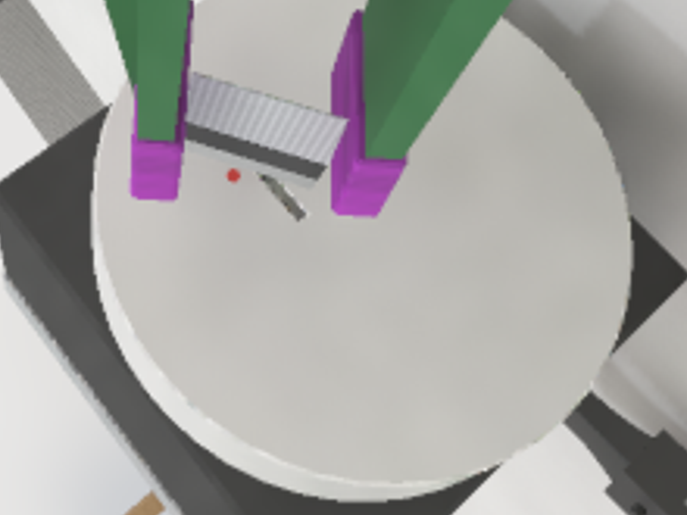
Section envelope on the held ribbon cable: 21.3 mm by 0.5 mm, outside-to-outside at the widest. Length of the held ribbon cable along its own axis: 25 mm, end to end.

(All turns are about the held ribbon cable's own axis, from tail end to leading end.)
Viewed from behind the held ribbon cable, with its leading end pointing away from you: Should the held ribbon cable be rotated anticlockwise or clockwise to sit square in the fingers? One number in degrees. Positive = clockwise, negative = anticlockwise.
-12
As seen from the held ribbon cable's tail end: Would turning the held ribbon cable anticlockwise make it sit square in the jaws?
Yes
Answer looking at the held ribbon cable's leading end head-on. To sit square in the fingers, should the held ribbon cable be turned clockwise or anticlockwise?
Clockwise
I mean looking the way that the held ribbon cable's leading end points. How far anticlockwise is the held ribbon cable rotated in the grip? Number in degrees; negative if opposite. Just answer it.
-12
